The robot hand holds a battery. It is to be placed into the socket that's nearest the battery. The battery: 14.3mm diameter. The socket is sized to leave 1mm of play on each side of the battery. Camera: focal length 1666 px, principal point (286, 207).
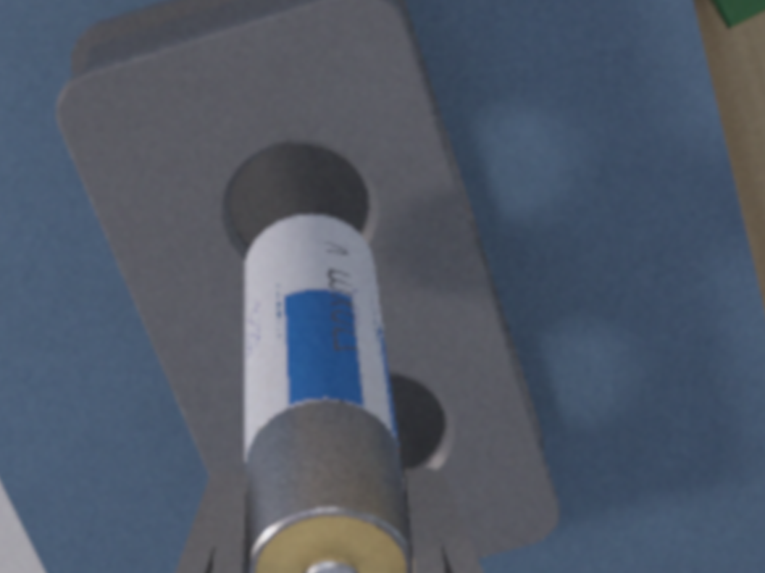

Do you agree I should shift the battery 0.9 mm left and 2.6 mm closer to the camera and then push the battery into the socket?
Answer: No. Tilt the battery's rear end 2° closer to the camera, pivoting on its tip. Then make that move, and guide it straight in.
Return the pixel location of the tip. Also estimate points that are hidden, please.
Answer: (309, 268)
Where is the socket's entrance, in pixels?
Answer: (300, 211)
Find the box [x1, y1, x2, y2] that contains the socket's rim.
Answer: [229, 147, 370, 272]
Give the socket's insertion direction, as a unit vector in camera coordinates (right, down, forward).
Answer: [0.00, -0.46, 0.89]
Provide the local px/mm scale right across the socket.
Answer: 8.7
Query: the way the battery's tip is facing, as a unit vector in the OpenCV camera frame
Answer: [-0.02, -0.49, 0.87]
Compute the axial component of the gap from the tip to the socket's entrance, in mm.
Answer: 8.9
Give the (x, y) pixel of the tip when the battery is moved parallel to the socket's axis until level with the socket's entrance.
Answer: (308, 231)
